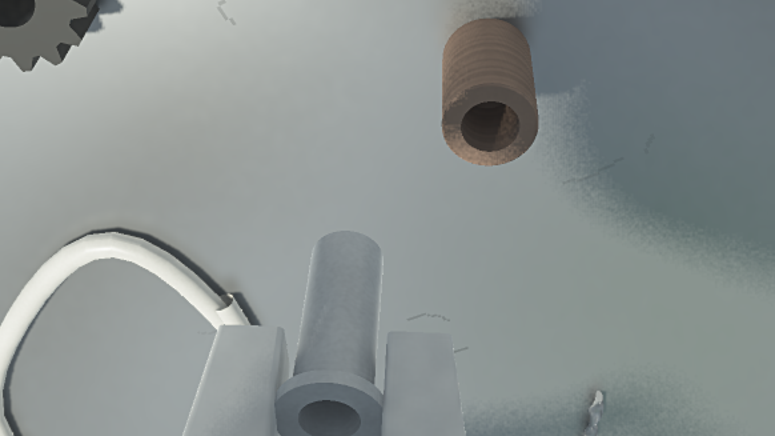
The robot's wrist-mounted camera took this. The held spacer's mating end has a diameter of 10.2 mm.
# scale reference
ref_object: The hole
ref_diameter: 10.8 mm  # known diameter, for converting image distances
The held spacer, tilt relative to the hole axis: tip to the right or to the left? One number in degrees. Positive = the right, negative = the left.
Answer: 0

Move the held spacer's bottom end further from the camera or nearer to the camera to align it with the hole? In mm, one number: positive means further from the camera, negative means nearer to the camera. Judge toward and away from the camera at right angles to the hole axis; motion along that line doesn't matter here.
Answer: 6.7

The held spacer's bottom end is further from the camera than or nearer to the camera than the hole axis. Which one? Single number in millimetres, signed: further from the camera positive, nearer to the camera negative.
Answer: -6.7

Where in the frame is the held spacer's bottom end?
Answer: [347, 258]

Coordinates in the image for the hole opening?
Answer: [490, 127]

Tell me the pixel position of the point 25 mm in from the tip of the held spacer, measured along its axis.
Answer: [332, 392]

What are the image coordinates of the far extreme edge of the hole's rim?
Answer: [488, 151]

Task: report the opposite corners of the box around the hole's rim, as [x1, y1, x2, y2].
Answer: [460, 101, 519, 151]

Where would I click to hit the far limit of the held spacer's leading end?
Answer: [349, 284]

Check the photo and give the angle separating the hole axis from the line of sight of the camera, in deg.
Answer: 33 degrees

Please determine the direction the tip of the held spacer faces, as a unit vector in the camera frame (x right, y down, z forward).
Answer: [0.01, -0.70, 0.71]

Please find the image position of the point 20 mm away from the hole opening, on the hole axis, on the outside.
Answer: [494, 194]

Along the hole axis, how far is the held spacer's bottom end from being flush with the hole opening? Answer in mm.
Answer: 44.8 mm

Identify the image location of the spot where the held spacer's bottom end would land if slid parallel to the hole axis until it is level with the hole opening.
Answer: [367, 91]

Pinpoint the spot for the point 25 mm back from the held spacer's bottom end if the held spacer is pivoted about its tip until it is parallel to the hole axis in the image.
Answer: [331, 392]
